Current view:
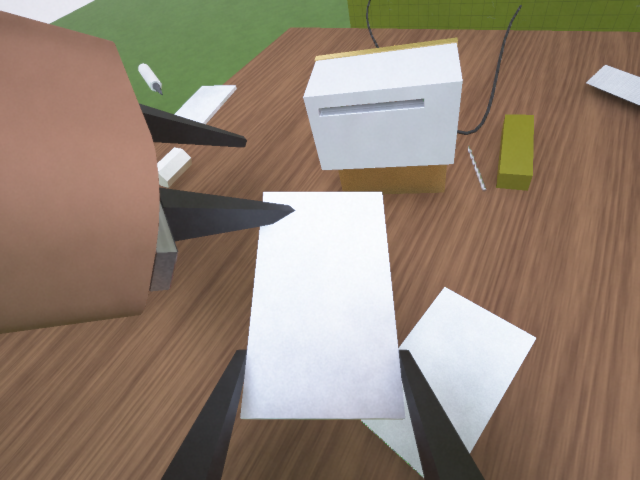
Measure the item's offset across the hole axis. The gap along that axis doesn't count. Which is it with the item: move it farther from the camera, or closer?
Move it closer to the camera, 13.3 mm.
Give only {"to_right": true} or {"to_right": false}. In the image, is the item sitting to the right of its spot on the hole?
{"to_right": false}
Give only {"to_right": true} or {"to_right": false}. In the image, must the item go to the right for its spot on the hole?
{"to_right": true}
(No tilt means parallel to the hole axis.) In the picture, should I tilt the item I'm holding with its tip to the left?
No
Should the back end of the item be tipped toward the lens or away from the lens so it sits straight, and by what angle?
Toward the lens, 7°
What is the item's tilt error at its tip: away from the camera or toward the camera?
The tip is off by 7° toward the camera.
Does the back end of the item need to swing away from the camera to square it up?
No
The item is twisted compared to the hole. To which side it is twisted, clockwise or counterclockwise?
Clockwise
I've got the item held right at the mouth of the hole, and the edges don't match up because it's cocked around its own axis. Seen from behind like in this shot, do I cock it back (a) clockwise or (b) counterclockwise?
b
